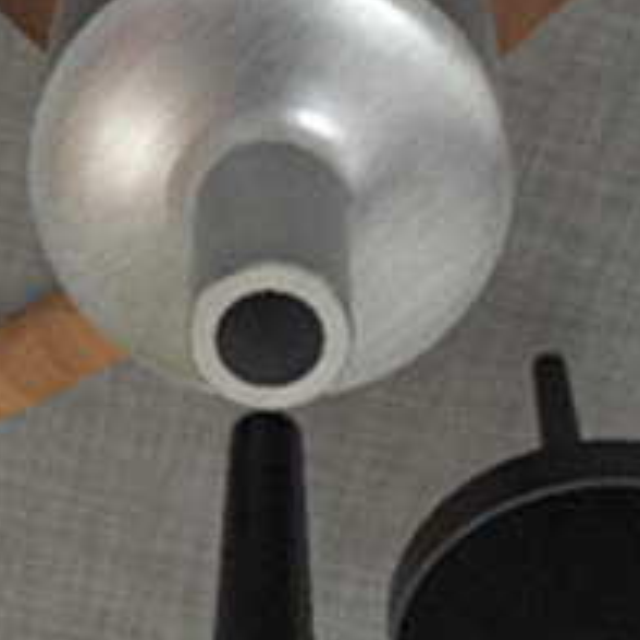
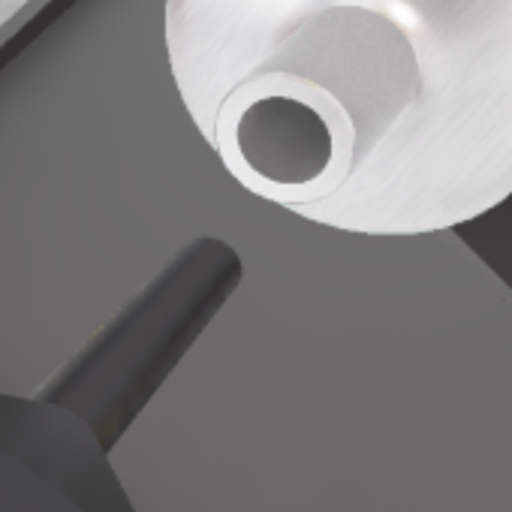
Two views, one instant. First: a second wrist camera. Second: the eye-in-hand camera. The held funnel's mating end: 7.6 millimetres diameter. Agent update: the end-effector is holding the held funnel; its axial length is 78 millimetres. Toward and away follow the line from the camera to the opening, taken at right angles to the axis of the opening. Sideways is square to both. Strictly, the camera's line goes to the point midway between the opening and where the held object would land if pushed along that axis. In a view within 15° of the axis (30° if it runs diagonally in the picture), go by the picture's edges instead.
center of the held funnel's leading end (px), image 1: (266, 441)
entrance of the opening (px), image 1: (269, 339)
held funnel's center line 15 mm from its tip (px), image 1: (264, 555)
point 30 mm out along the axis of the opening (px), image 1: (267, 544)
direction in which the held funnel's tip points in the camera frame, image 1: [0.00, -0.70, 0.72]
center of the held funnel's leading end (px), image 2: (209, 266)
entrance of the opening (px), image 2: (284, 140)
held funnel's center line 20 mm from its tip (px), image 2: (113, 374)
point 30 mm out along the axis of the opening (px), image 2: (161, 271)
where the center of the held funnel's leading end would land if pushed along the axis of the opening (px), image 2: (291, 174)
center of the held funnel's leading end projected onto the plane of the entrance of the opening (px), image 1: (267, 301)
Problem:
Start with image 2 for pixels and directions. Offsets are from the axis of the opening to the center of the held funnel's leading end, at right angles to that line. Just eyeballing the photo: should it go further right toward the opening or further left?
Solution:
It should go further left.
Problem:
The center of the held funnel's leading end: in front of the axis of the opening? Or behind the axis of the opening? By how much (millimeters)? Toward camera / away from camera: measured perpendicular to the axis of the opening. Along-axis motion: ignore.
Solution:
3 mm behind
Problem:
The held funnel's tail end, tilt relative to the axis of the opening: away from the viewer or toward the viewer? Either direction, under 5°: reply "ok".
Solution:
ok
